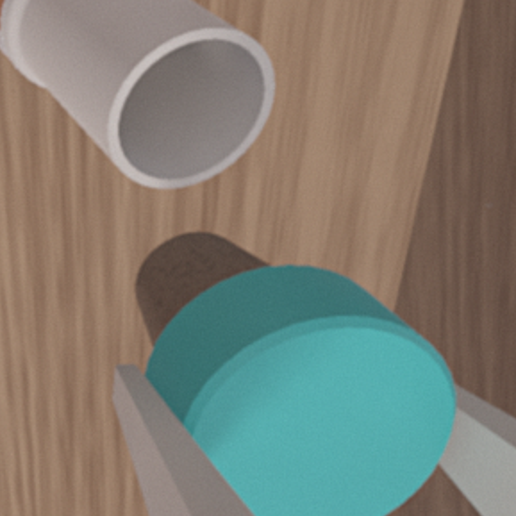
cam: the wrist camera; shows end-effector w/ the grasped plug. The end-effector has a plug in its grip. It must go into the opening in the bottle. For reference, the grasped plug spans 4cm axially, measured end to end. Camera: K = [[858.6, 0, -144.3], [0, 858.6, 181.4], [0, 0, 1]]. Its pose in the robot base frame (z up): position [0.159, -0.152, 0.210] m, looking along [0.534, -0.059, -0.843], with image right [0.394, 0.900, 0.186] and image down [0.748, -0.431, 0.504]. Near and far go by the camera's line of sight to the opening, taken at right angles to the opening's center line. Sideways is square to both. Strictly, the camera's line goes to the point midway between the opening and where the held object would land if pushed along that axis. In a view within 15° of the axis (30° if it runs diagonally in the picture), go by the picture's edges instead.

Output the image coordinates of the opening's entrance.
[191, 112]
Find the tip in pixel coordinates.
[190, 281]
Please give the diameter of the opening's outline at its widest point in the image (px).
164 px
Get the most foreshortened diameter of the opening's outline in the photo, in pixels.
120 px
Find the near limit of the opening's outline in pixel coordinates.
[149, 66]
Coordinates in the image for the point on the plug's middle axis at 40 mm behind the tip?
[318, 439]
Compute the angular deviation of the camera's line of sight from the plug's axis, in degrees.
36°
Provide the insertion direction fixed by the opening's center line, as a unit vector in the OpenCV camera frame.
[-0.19, -0.50, 0.84]
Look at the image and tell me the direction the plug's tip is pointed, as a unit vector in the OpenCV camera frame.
[-0.03, -0.37, 0.93]
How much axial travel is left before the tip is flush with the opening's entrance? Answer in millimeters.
11.1 mm
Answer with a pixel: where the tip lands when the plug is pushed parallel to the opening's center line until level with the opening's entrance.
[157, 243]
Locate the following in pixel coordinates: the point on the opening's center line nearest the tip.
[229, 144]
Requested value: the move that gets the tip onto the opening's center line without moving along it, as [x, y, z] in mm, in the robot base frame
[-23.2, 11.1, 0.0]
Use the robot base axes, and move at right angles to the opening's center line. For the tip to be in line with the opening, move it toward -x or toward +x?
-x
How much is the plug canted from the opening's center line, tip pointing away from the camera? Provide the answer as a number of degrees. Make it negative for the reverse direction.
+12
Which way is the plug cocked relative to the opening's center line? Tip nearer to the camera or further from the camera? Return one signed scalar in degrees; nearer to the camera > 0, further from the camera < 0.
-12
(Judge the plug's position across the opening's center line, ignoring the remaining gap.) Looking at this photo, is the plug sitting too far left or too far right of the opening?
It's sitting too far left.
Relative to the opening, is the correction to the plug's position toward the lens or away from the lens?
Toward the lens
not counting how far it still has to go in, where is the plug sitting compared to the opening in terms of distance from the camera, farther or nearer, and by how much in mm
farther, 17.3 mm
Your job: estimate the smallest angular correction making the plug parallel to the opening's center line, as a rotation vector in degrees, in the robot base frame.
[-4, 12, 0]
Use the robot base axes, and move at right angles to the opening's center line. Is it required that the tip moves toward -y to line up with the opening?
No
